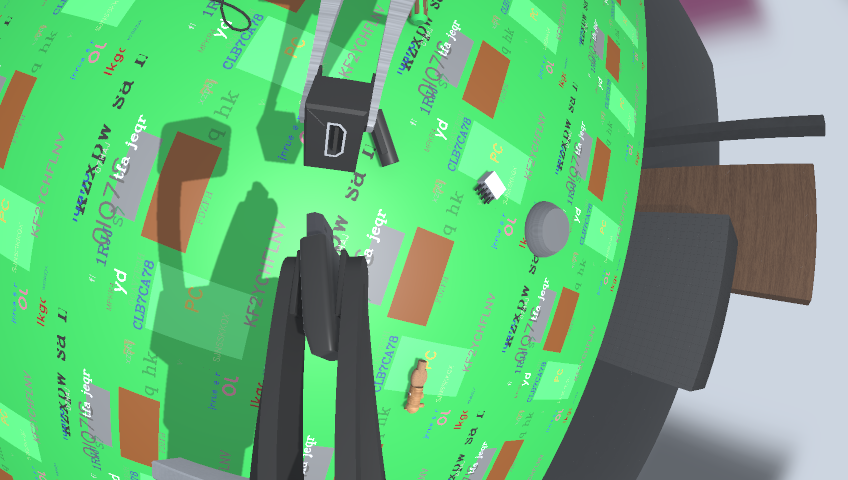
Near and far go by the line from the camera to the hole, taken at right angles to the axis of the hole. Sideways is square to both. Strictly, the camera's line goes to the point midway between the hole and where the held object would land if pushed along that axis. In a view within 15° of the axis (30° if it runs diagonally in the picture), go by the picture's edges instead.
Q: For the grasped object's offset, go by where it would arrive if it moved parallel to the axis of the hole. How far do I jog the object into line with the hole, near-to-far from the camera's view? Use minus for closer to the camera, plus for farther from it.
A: -5 mm
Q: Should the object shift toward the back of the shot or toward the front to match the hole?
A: Toward the front
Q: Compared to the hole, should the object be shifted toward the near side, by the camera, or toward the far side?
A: Toward the near side, 5 mm.
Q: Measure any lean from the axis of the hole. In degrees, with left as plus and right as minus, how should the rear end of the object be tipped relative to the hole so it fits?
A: +9.3°
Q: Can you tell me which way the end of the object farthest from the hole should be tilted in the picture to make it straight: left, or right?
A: Left
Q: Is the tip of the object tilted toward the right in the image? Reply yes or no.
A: no
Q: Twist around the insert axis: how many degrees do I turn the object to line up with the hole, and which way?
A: 20.8°, clockwise
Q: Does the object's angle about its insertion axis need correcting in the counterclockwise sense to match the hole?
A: No.
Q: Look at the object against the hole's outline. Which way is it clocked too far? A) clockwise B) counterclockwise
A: B
